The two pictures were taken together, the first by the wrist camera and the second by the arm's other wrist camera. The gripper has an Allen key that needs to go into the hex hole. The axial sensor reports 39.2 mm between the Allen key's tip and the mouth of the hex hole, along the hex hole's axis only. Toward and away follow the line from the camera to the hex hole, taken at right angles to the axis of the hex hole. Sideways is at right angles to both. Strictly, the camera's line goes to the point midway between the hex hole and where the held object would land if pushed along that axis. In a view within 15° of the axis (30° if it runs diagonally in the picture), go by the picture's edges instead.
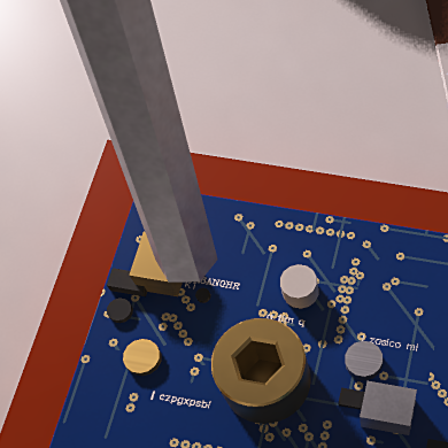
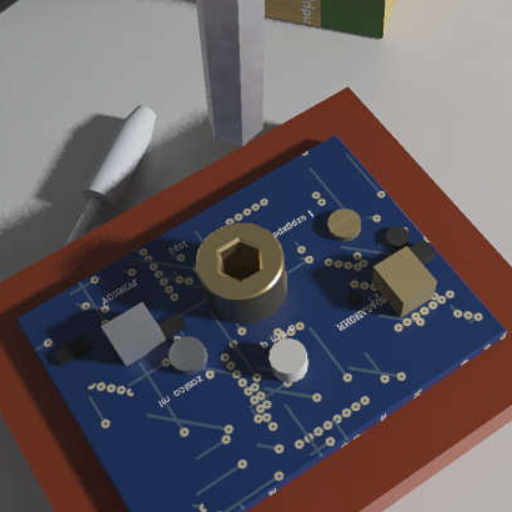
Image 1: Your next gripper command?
Tilt the Allen key's rear end 5° left and 8° towards the camera, pivoting on its bottom. Roll it 12° clockwise, as seen from its rear end. Move the Allen key 3.9 mm right and 2.7 mm towards the camera. Then guide it straight in.
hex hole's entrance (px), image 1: (257, 360)
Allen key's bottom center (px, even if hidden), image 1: (187, 262)
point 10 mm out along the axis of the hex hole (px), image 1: (249, 341)
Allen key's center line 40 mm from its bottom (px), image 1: (114, 30)
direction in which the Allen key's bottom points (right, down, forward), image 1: [-0.01, 0.50, 0.87]
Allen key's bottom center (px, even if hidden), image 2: (235, 123)
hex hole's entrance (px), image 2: (239, 259)
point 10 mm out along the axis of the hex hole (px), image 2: (233, 234)
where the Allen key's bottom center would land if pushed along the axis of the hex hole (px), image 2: (258, 247)
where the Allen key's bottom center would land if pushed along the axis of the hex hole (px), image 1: (234, 357)
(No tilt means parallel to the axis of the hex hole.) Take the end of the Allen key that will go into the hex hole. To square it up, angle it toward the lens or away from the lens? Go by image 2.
Toward the lens
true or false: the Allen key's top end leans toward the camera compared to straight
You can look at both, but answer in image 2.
true
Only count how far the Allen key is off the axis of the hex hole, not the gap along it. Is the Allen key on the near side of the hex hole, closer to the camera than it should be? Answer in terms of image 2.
No
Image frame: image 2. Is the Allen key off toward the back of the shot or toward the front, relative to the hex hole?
Toward the back
